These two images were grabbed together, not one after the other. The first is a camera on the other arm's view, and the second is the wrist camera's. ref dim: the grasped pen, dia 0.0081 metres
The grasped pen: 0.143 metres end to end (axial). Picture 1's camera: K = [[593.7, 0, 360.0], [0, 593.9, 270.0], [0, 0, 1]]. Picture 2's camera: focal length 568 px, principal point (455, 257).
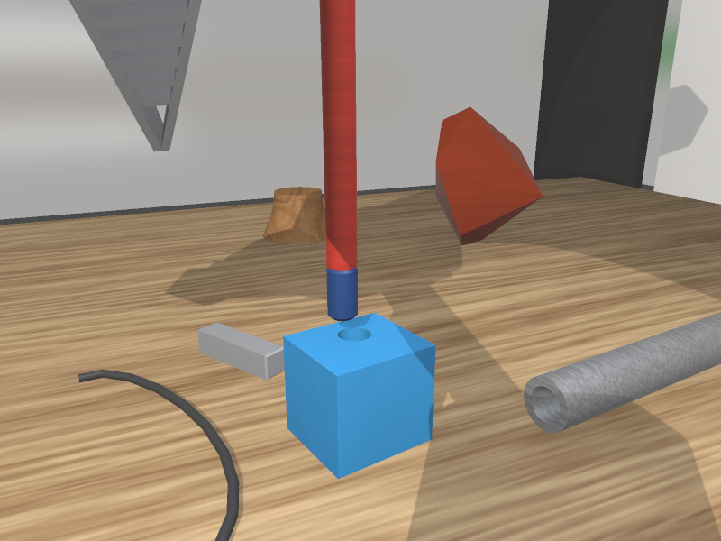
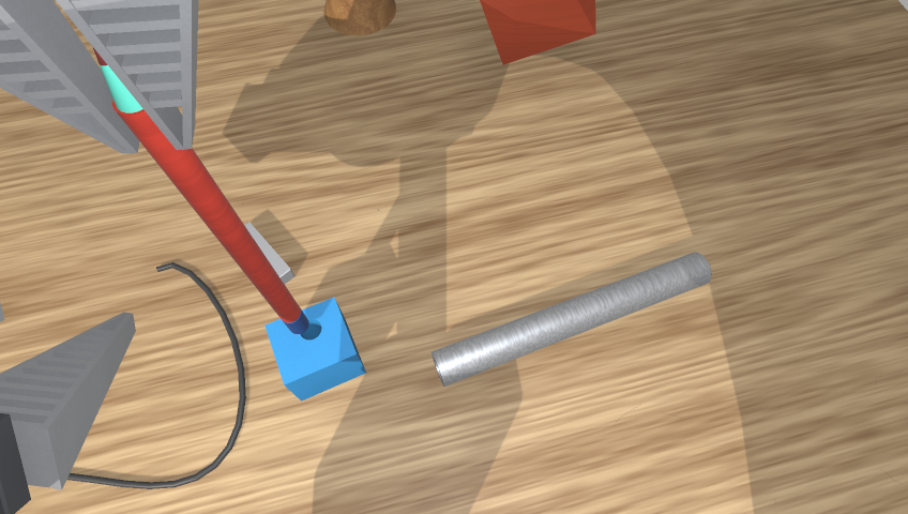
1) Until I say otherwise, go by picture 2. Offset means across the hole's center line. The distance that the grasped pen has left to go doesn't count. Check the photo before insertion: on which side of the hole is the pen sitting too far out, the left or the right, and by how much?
The left, 3.1 mm
